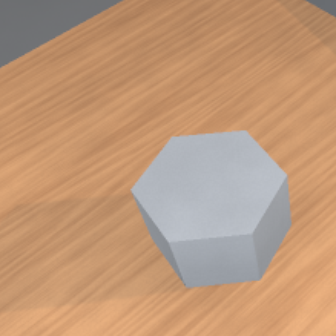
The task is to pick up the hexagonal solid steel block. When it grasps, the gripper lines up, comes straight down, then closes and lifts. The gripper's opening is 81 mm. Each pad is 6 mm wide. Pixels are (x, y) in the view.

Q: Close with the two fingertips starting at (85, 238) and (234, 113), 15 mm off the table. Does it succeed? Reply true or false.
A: false
